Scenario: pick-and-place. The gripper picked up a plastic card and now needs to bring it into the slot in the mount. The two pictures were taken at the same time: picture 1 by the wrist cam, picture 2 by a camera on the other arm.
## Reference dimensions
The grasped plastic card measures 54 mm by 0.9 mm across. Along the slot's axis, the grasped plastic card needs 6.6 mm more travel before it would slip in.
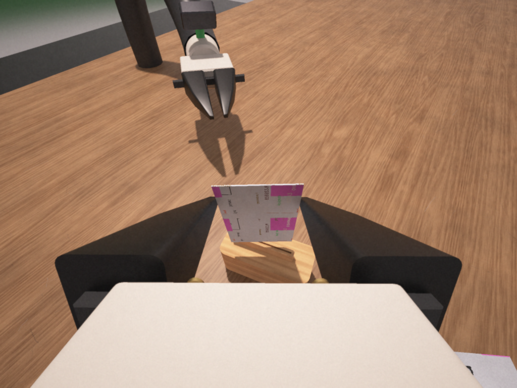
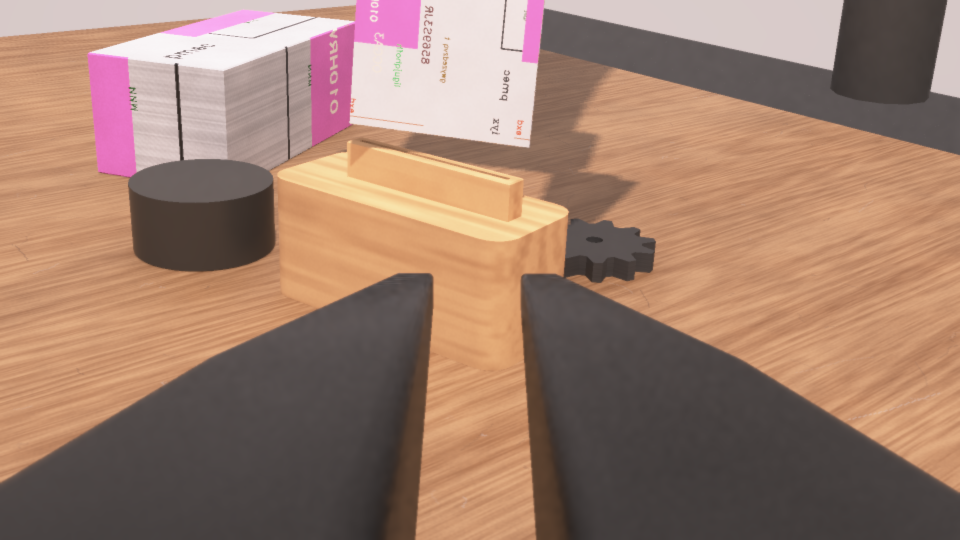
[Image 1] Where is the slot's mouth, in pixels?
(262, 242)
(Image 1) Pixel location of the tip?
(261, 241)
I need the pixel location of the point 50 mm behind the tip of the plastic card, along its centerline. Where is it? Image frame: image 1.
(259, 214)
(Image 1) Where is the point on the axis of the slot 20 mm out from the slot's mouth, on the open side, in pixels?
(262, 231)
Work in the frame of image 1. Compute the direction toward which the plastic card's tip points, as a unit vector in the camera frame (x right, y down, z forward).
[0.04, 0.55, 0.83]
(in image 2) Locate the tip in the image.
(438, 135)
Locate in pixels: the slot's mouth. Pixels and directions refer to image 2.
(431, 158)
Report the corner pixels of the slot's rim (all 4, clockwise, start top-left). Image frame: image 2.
(361, 141), (364, 140), (508, 177), (505, 179)
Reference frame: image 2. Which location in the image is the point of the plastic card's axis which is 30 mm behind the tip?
(446, 30)
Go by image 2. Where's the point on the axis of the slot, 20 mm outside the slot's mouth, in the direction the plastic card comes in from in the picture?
(433, 91)
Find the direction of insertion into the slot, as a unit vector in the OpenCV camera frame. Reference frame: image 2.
[-0.04, 0.93, 0.38]
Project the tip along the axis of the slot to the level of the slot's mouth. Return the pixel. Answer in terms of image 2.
(437, 157)
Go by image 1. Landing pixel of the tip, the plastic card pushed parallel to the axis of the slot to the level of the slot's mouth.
(261, 244)
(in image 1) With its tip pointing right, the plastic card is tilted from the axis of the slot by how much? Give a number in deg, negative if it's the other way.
1
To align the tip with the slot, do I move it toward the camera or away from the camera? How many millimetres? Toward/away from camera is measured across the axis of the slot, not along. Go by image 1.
Away, 2.0 mm
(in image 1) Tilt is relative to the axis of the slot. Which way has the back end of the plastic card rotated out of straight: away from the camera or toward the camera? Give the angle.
Toward the camera, 5°
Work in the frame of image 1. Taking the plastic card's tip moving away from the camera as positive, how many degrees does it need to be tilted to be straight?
-5°
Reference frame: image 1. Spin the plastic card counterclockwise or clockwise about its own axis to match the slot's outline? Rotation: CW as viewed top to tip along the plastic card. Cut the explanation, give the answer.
Clockwise
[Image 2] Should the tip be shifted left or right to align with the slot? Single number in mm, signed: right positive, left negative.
-1.6
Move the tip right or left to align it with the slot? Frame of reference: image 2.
Left
